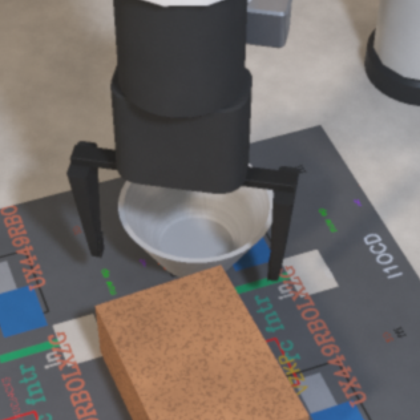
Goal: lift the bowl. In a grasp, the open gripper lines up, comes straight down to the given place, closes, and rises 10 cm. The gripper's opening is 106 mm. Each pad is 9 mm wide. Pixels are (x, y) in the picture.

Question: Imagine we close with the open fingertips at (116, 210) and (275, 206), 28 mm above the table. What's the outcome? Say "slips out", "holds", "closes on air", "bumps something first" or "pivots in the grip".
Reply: holds
